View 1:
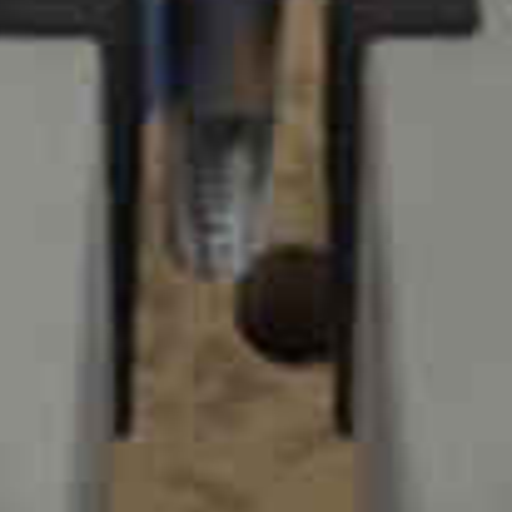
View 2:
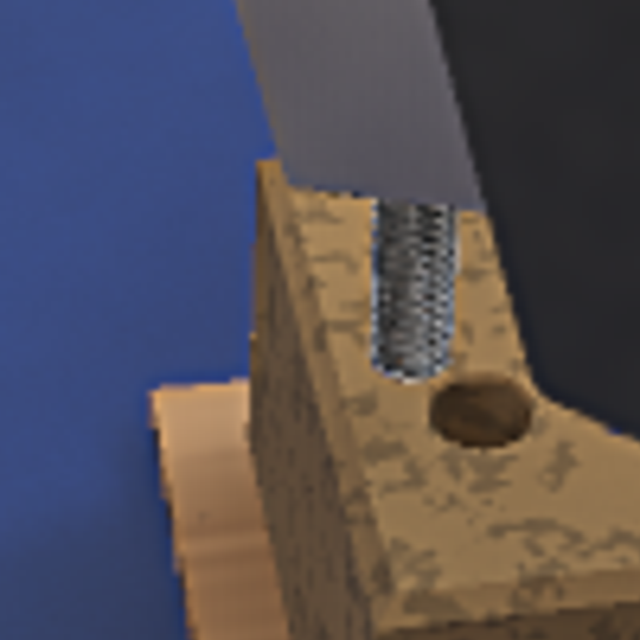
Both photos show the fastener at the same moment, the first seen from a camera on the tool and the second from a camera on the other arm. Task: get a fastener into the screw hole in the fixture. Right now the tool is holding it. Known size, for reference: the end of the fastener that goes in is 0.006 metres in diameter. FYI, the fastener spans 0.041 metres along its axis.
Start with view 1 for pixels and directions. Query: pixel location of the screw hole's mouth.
(295, 302)
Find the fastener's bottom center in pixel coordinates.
(211, 234)
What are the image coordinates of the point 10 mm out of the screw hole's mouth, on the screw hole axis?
(300, 250)
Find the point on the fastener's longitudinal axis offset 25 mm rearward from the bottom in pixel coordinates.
(223, 31)
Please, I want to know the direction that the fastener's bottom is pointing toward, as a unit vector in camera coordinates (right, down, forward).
[-0.03, 0.46, 0.89]
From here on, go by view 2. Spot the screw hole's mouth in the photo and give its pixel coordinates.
(479, 409)
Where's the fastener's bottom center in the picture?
(410, 358)
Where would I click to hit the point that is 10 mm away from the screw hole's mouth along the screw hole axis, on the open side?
(491, 302)
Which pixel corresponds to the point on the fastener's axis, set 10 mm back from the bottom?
(414, 240)
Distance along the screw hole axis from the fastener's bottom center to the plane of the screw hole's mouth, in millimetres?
5 mm
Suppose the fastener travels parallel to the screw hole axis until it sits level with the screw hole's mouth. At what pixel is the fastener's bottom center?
(405, 416)
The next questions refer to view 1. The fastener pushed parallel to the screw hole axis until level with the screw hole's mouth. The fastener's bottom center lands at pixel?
(211, 263)
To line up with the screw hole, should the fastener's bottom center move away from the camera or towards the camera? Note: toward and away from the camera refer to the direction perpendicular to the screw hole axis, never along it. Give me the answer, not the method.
Towards
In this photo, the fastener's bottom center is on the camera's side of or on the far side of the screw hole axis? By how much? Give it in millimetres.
Far side, 2 mm
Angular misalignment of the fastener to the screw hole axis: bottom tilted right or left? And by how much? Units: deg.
Left, 1.0°
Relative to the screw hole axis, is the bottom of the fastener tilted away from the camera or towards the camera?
Towards
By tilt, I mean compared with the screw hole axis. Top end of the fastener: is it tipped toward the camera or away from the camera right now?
away
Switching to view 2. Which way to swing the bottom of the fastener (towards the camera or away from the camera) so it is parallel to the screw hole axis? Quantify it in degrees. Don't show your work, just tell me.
Away, 4.4°
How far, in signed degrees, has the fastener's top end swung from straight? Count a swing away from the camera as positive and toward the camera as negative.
+4.4°
